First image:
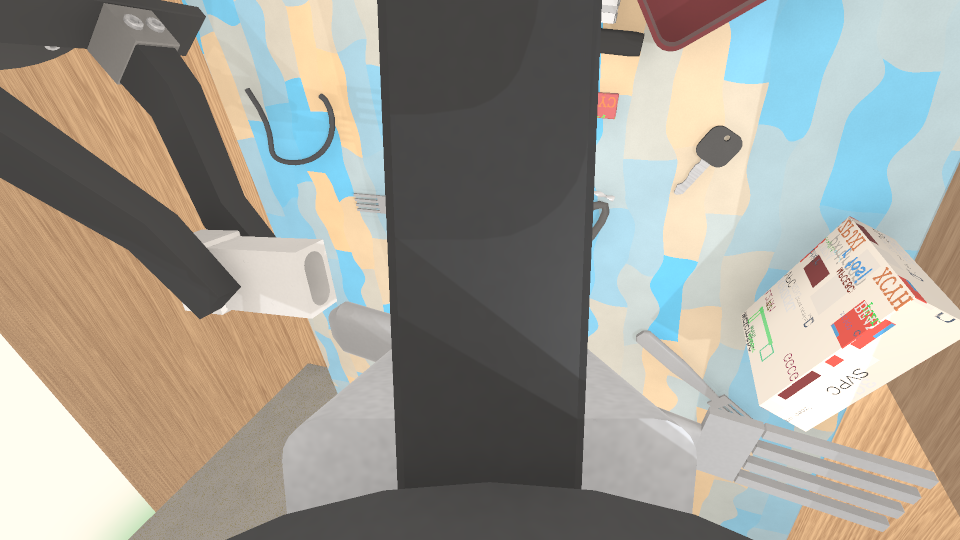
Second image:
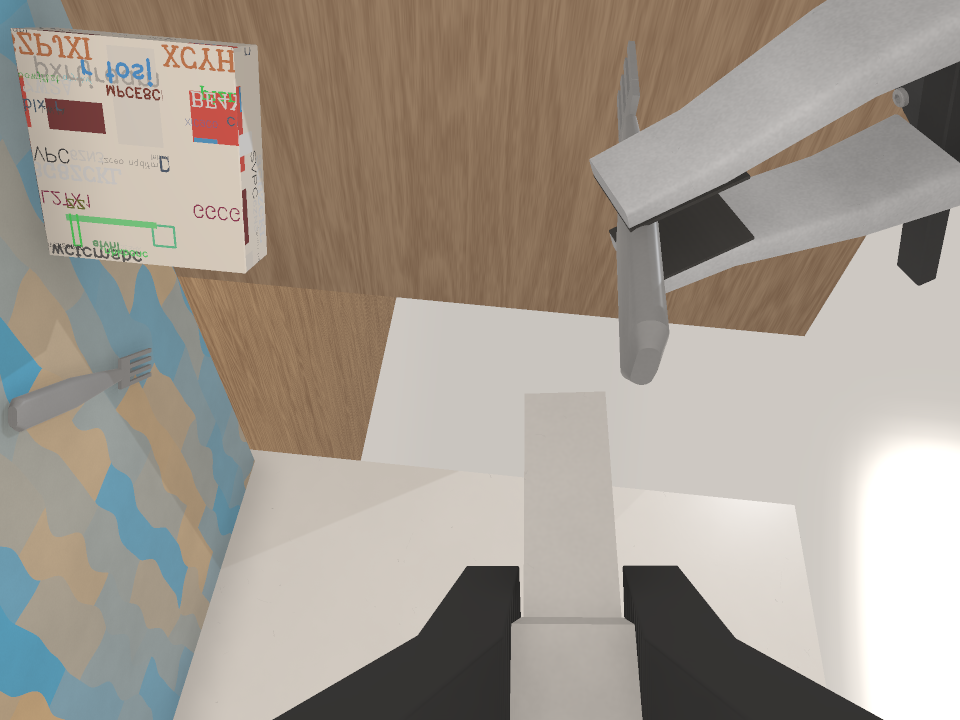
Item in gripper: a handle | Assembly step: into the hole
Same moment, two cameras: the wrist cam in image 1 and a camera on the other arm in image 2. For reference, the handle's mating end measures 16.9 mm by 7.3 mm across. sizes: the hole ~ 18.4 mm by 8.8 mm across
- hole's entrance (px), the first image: (317, 278)
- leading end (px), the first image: (335, 323)
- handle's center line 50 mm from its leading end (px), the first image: (499, 375)
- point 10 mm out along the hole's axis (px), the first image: (343, 280)
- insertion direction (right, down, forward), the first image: [-0.95, -0.05, 0.31]
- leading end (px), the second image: (645, 366)
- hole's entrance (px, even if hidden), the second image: (565, 428)
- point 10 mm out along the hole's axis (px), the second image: (564, 381)
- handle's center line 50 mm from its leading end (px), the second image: (635, 219)
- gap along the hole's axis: 17.2 mm
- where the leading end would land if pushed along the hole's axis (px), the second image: (653, 444)
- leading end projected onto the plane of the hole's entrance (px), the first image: (287, 318)
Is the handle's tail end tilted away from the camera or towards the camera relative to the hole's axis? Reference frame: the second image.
away
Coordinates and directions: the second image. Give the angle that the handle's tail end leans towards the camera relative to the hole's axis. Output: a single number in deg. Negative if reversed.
-9
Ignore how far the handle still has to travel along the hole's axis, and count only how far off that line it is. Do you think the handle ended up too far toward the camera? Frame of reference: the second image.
No
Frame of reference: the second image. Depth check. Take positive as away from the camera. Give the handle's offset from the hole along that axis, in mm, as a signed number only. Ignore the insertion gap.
+7.3
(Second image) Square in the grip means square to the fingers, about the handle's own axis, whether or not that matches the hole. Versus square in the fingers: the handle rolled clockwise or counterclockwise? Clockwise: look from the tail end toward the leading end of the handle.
counterclockwise
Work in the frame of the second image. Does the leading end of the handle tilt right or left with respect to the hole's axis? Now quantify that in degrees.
left, 2 deg
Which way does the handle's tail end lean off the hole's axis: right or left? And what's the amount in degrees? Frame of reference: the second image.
right, 2 deg
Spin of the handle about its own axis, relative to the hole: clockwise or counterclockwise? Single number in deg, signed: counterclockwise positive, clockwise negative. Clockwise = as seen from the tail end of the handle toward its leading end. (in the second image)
9
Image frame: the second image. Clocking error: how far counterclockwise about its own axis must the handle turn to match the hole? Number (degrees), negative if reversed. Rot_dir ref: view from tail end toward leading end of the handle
-9
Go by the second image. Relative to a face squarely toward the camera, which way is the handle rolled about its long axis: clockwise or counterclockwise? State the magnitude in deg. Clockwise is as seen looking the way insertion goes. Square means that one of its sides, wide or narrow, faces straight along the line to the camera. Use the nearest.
counterclockwise, 15 deg
